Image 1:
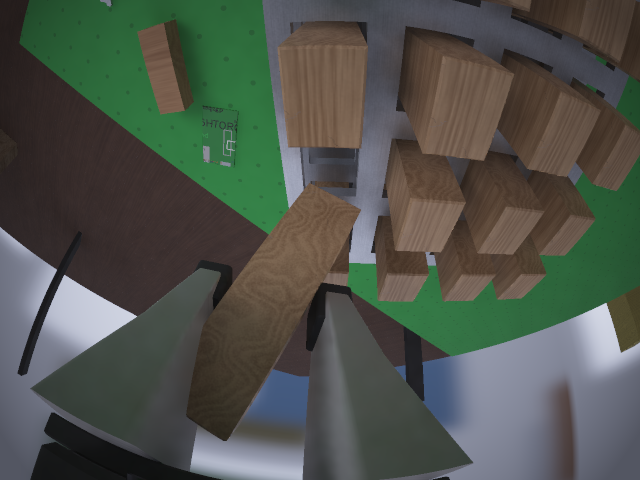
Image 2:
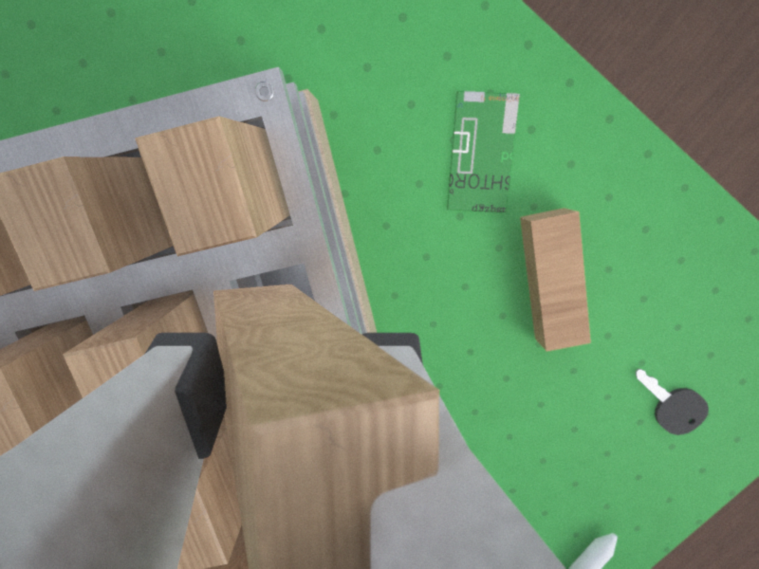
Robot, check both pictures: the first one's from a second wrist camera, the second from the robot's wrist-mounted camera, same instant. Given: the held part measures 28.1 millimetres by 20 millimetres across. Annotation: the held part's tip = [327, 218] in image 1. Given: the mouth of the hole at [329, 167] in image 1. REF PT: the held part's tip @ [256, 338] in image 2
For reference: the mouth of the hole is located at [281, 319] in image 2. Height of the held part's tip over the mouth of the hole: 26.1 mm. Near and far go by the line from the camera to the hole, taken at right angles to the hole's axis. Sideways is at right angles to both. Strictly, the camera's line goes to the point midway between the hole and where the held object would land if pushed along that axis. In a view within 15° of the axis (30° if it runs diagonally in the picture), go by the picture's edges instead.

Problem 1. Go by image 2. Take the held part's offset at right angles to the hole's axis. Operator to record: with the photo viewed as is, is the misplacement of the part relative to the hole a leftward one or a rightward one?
Leftward
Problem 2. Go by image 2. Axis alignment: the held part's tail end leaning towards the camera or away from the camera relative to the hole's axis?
towards
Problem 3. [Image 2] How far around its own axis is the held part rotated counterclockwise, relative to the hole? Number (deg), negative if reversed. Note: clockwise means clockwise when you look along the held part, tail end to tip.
-14
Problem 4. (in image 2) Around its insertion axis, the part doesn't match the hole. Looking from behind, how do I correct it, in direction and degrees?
Counter-clockwise by 14°
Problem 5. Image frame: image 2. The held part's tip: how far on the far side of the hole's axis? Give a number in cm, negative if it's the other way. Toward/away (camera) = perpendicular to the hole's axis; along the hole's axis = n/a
-0.29
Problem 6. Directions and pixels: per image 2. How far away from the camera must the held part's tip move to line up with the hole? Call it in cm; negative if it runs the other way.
0.29
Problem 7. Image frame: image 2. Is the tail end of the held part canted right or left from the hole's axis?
right
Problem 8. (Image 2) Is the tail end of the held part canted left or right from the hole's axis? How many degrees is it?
right, 15°
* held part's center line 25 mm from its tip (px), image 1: [294, 269]
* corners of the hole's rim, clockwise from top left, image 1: [298, 135], [361, 136], [356, 196], [304, 194]
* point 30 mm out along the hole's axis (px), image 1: [326, 218]
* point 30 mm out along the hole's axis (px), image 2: [258, 359]
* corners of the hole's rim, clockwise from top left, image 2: [229, 280], [304, 263], [330, 356], [259, 372]
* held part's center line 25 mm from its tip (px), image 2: [271, 368]
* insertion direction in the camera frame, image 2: [0.00, -0.26, 0.97]
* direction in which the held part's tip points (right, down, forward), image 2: [-0.37, -0.13, 0.92]
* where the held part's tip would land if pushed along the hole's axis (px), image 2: [276, 307]
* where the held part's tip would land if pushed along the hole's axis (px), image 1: [330, 175]
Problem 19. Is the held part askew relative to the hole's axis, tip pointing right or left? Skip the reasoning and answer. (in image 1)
right
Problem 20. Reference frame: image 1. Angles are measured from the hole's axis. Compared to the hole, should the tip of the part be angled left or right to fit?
Left.
